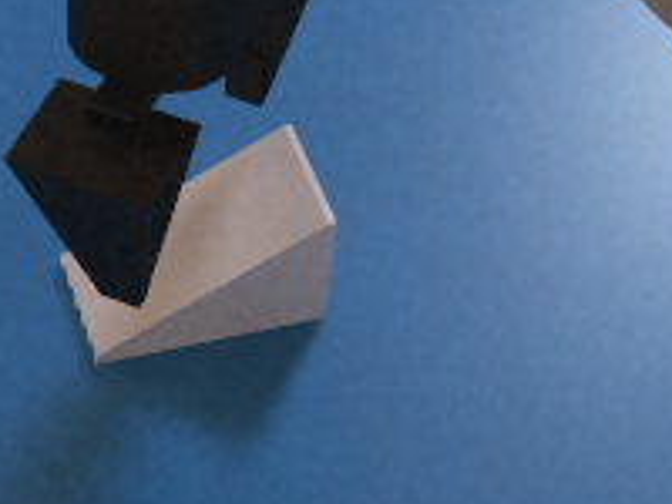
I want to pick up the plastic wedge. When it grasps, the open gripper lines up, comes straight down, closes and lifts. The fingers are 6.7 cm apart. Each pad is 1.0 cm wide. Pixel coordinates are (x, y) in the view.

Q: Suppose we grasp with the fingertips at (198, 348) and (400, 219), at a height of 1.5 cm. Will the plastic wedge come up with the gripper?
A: No
